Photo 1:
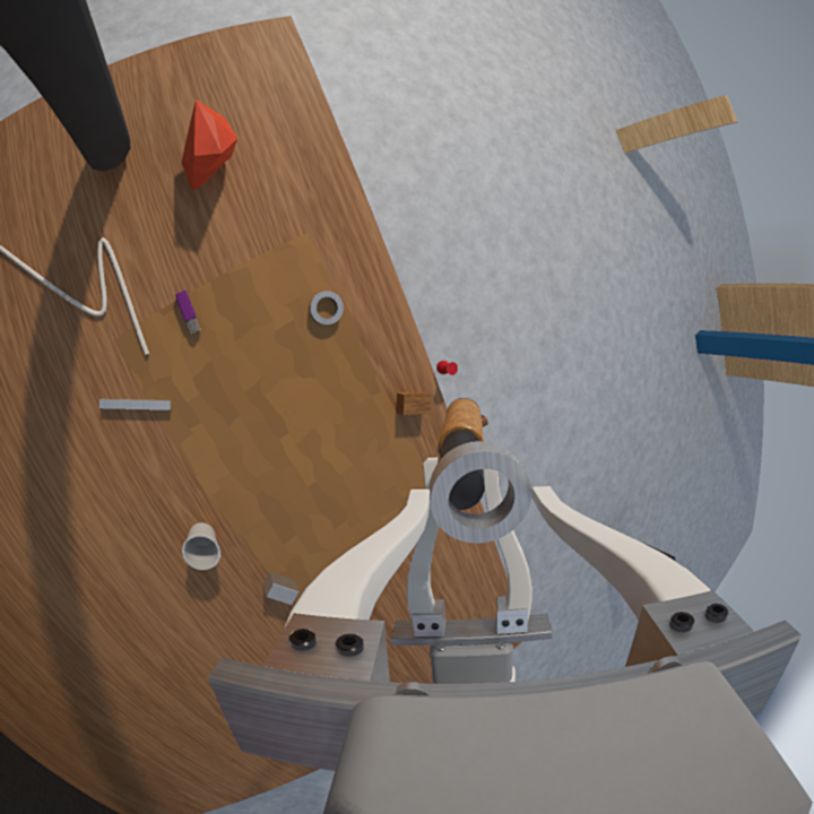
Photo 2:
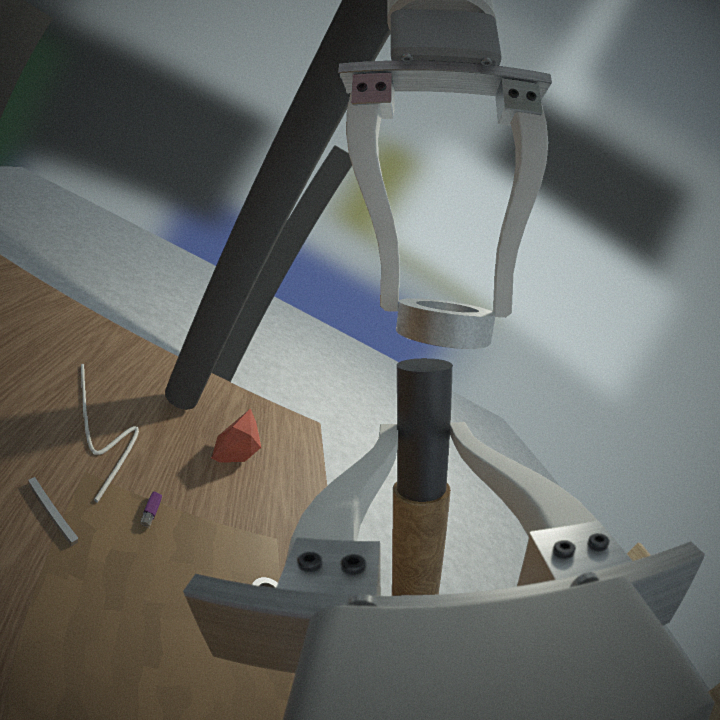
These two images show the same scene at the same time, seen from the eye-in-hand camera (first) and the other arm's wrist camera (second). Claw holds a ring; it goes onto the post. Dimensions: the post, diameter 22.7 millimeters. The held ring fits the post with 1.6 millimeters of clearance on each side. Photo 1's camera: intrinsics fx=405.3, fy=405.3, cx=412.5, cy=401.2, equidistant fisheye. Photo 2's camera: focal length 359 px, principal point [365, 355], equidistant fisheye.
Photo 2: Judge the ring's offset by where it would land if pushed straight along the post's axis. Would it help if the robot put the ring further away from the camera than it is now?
No
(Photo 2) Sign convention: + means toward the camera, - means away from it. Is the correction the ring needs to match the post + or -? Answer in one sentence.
The correction is +.
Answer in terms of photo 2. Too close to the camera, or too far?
Too far.
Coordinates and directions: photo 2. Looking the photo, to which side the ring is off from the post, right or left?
Right
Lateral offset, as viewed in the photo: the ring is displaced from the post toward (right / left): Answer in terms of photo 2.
Right
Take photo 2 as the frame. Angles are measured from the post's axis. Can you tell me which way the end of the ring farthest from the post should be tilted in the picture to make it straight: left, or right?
Left
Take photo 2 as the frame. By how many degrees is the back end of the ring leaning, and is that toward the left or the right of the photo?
7.4°, toward the right.
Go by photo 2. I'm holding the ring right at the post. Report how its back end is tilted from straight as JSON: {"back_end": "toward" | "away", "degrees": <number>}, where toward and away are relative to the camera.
{"back_end": "toward", "degrees": 2.5}
